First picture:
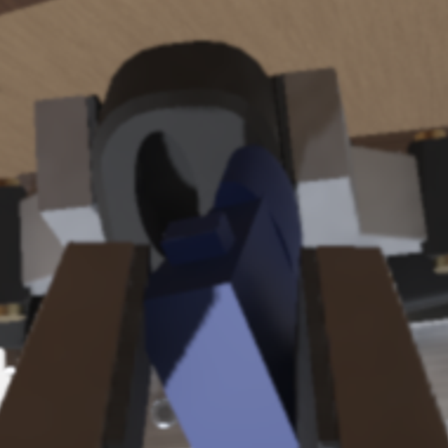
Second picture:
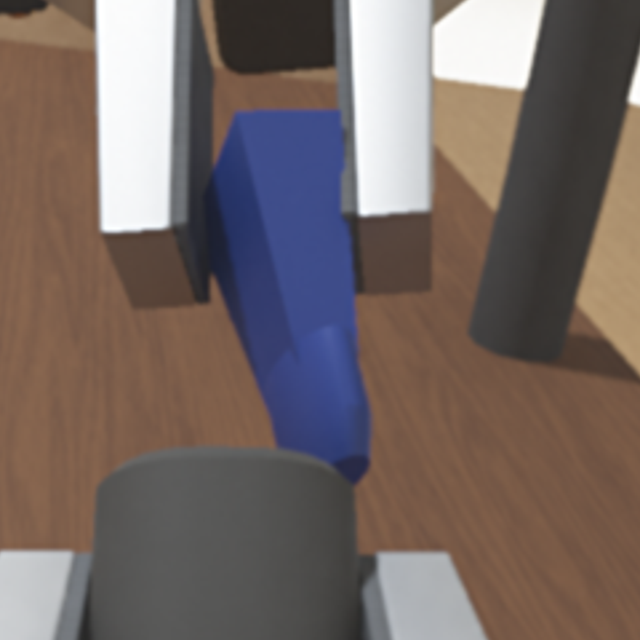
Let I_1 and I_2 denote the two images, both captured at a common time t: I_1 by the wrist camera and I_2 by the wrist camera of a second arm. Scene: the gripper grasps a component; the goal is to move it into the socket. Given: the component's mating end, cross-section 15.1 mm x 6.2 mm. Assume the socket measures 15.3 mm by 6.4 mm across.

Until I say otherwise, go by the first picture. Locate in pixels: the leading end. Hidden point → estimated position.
[271, 194]
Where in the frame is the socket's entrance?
[167, 198]
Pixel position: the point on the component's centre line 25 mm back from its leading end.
[223, 349]
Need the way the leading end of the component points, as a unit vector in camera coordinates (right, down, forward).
[0.13, -0.48, 0.87]
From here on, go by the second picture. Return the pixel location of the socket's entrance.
[197, 500]
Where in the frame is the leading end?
[333, 482]
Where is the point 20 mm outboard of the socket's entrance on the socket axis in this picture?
[201, 277]
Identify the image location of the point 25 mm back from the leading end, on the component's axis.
[271, 207]
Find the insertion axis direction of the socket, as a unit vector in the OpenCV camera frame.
[0.02, 0.91, -0.42]
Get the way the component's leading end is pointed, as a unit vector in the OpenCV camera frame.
[0.20, 0.92, -0.34]
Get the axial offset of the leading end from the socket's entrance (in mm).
1.5 mm
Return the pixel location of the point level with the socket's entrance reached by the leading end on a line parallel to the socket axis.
[334, 500]
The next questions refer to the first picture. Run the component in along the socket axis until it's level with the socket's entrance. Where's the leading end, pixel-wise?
[270, 187]
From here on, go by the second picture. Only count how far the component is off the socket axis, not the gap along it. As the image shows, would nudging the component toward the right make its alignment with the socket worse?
Yes
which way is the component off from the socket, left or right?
right
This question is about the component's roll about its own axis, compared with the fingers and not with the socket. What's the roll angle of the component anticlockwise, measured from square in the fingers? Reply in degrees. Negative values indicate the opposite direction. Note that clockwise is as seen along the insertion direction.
+21
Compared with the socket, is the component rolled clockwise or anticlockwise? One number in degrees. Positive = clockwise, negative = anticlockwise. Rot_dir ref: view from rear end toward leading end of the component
-13
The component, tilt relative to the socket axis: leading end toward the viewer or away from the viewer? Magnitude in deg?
Away, 4°
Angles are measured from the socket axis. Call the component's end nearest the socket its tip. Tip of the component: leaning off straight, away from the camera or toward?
Away
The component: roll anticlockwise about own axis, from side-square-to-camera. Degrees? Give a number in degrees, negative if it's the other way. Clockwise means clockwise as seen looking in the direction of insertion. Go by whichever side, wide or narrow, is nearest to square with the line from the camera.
+22
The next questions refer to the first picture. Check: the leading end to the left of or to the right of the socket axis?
Right
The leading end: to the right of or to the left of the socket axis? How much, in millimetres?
Right, 10.6 mm
